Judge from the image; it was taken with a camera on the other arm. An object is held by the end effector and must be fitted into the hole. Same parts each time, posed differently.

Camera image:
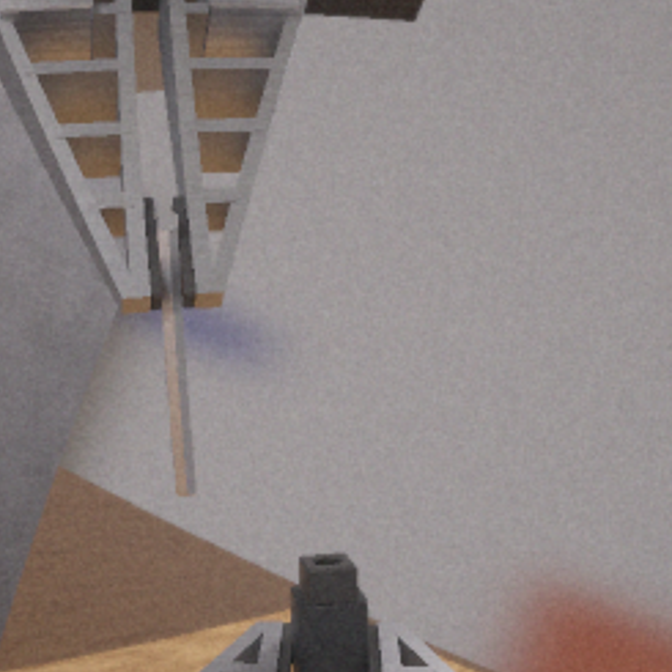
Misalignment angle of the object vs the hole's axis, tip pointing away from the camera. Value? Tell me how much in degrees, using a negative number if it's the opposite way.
-1
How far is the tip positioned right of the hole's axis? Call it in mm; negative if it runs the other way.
-21.5
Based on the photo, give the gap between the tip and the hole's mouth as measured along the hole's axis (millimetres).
9.8 mm

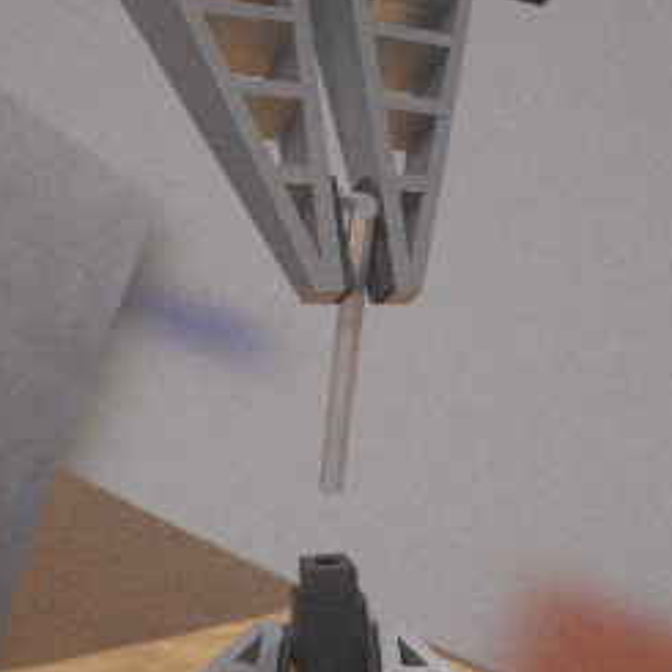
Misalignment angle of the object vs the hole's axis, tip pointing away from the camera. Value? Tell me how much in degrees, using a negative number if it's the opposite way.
11
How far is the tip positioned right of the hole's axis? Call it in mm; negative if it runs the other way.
0.7
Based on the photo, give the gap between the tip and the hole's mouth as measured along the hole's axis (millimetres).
10.7 mm

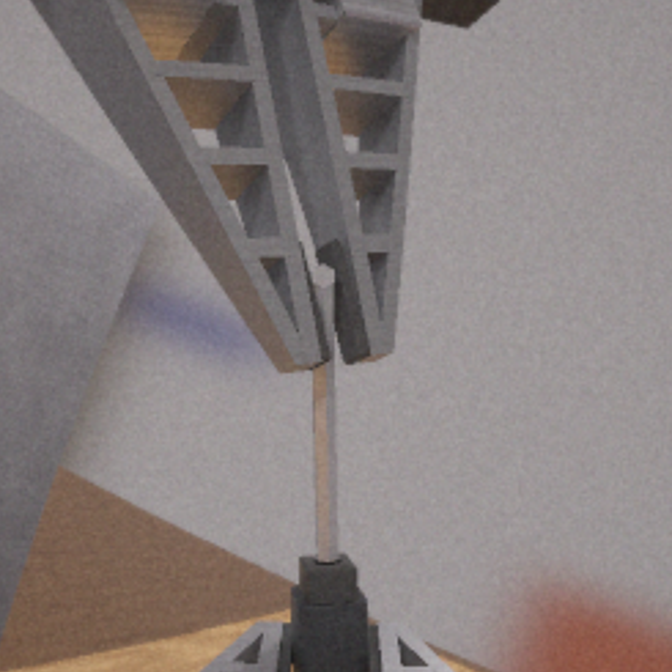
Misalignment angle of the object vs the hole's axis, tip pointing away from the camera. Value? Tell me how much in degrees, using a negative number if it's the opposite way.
0
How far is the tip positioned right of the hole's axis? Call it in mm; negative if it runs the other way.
0.0
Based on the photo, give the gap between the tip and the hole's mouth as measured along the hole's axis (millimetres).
0.2 mm

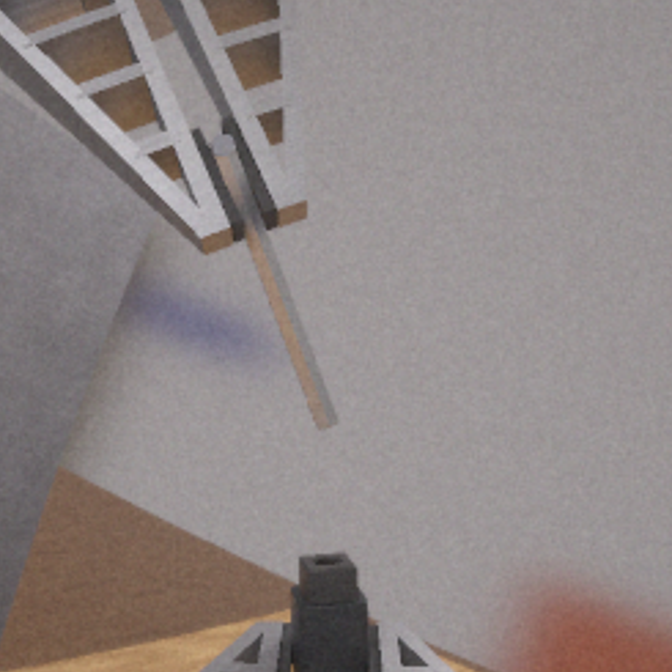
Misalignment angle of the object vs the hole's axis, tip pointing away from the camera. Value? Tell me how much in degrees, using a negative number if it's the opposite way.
4
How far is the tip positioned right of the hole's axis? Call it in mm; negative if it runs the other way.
0.6
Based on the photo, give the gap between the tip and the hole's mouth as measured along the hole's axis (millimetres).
21.3 mm

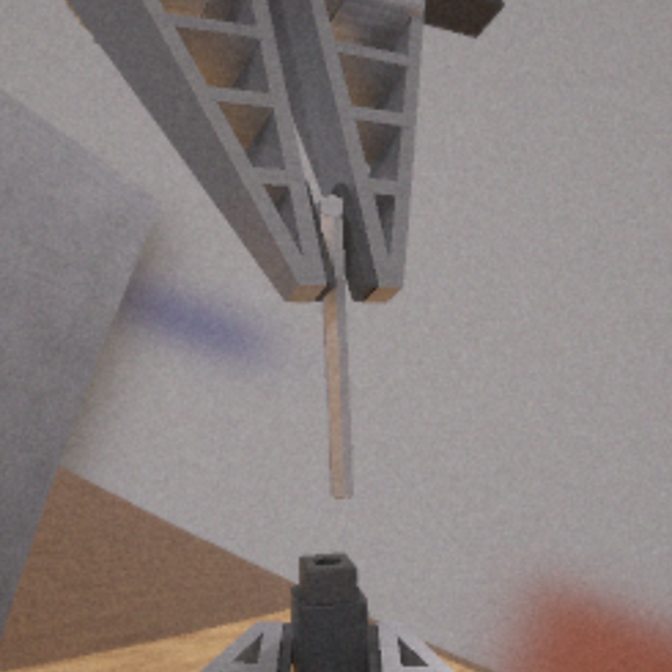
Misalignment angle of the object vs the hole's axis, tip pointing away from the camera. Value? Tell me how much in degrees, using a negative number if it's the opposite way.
3
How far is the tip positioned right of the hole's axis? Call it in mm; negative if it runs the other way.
2.4
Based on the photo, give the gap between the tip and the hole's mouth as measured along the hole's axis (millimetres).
10.2 mm

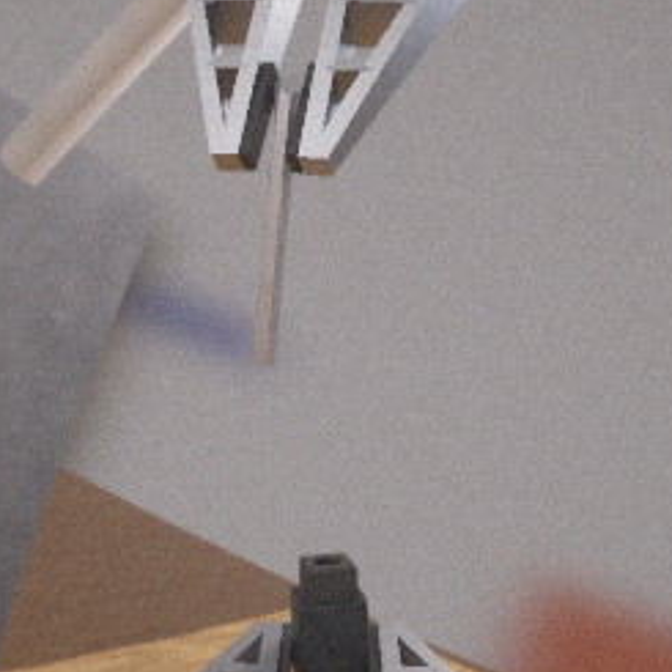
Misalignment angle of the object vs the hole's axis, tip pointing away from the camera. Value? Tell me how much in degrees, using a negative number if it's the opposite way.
4
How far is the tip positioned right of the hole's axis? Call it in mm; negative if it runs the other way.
-8.8
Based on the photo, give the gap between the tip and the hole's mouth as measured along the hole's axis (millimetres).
30.1 mm
